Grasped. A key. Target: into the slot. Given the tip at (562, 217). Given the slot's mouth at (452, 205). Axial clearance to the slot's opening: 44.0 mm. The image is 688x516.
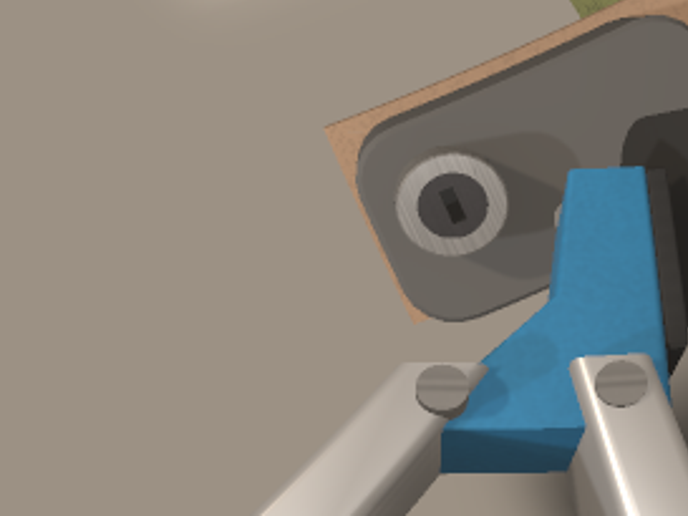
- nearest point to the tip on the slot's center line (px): (476, 256)
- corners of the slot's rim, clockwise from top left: (438, 192), (452, 186), (467, 218), (453, 224)
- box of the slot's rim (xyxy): [438, 186, 467, 224]
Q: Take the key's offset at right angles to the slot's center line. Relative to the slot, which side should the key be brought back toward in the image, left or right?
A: Left
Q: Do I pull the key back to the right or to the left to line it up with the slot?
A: left
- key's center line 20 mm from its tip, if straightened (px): (591, 245)
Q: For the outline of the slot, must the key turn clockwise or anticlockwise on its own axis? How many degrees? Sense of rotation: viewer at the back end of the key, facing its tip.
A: 24° anticlockwise
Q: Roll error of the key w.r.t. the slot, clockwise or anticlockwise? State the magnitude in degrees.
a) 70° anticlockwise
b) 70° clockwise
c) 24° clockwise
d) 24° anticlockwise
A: c
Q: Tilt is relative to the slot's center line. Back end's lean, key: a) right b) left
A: a
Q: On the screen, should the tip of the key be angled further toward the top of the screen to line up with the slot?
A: Yes
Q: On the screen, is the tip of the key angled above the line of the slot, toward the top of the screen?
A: No
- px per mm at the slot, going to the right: 5.9
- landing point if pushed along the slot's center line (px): (519, 176)
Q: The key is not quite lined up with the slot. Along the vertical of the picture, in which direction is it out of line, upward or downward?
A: Upward
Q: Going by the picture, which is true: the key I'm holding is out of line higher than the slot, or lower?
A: higher
